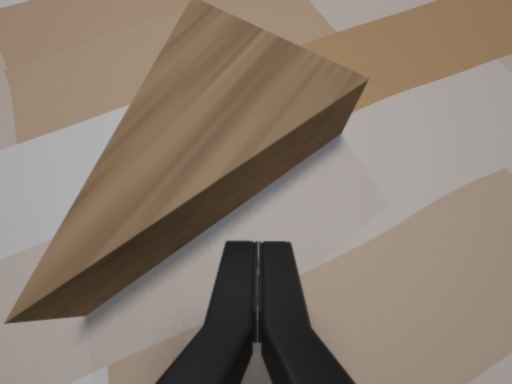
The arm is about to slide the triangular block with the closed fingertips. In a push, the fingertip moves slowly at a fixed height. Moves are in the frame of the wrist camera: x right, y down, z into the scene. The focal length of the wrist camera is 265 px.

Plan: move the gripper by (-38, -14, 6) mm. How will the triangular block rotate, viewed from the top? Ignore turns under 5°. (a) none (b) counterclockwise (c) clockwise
c

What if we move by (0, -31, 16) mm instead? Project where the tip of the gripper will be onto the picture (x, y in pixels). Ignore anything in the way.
(257, 168)

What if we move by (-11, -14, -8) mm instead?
(223, 218)
